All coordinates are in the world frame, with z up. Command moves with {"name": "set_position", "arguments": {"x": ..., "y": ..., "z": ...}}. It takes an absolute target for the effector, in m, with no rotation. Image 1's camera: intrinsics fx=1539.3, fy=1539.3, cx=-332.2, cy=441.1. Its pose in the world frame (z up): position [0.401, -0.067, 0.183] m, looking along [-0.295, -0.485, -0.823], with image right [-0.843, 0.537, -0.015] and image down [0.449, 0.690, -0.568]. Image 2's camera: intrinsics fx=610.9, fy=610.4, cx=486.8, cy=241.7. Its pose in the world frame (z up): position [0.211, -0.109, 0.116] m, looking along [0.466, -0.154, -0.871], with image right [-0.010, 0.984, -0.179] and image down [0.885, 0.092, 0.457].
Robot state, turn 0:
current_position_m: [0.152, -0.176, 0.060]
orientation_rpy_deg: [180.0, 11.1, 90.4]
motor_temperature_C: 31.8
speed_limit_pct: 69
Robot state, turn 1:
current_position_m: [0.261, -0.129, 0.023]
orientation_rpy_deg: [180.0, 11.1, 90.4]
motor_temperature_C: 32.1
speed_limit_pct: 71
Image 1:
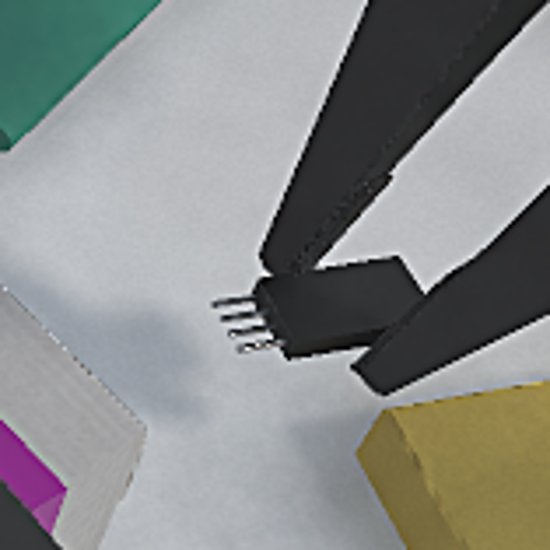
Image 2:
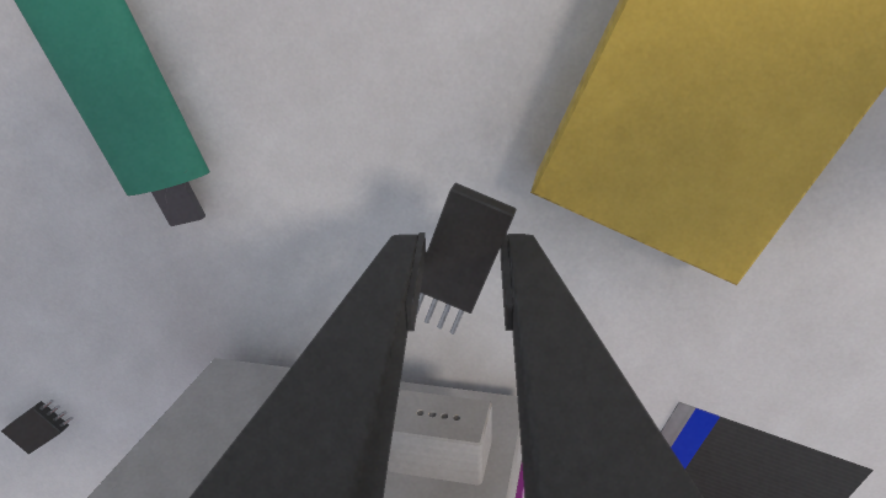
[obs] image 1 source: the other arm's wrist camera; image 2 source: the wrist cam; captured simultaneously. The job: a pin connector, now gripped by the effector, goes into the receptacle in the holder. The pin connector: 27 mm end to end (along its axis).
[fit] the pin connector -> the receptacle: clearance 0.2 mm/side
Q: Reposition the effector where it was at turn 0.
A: {"name": "set_position", "arguments": {"x": 0.152, "y": -0.176, "z": 0.060}}
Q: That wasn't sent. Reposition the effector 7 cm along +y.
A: {"name": "set_position", "arguments": {"x": 0.261, "y": -0.059, "z": 0.023}}
